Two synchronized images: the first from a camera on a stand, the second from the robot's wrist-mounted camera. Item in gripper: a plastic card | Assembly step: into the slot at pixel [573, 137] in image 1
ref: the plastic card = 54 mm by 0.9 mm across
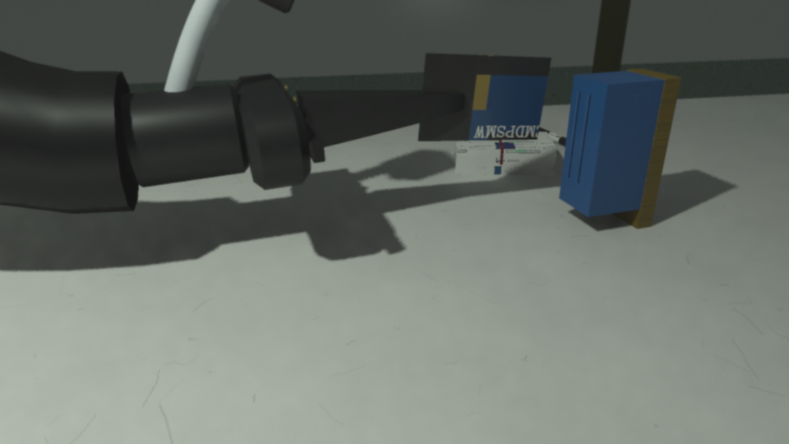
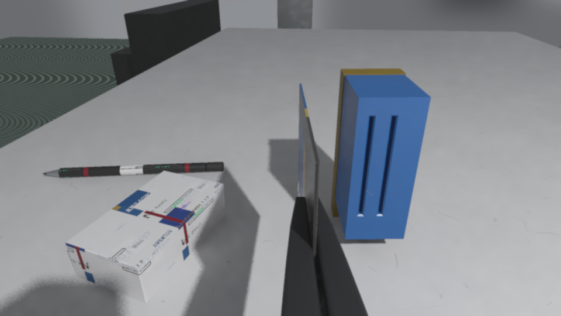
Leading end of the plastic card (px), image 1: (544, 99)
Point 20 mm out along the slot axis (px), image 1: (544, 140)
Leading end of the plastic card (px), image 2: (299, 141)
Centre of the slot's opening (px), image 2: (365, 169)
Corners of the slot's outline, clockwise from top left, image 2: (369, 117), (374, 117), (362, 214), (358, 214)
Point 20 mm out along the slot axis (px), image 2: (375, 191)
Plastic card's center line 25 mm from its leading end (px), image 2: (302, 163)
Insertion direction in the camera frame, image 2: [0.00, -0.46, 0.89]
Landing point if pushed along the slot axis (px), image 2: (299, 139)
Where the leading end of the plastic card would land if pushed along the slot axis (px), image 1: (547, 99)
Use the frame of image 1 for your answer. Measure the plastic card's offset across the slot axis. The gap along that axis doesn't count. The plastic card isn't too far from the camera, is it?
Yes, it is.
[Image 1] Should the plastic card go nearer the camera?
Yes
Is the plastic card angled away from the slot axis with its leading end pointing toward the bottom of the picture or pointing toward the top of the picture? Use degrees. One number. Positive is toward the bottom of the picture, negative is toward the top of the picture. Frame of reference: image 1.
+5
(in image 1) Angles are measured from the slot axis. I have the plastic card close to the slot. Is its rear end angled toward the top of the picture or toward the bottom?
Top
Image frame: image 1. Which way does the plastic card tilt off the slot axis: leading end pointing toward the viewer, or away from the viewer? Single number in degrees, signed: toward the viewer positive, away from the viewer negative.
-1
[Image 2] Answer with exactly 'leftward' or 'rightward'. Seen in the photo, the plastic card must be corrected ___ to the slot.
rightward
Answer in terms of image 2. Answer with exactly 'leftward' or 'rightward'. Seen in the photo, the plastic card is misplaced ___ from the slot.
leftward
